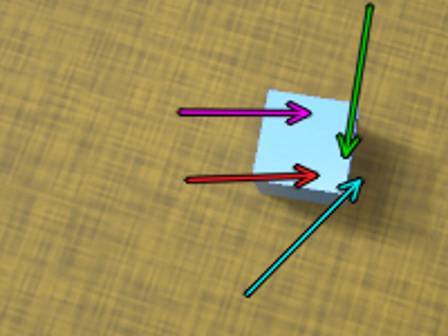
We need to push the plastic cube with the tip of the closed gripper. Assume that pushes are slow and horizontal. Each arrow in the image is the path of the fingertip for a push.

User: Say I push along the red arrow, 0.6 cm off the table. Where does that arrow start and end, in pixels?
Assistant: From (188, 179) to (314, 175)

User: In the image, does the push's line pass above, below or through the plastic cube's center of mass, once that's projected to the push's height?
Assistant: Below it

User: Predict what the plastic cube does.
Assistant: It slides, and turns counterclockwise by about 40° (seen from above).
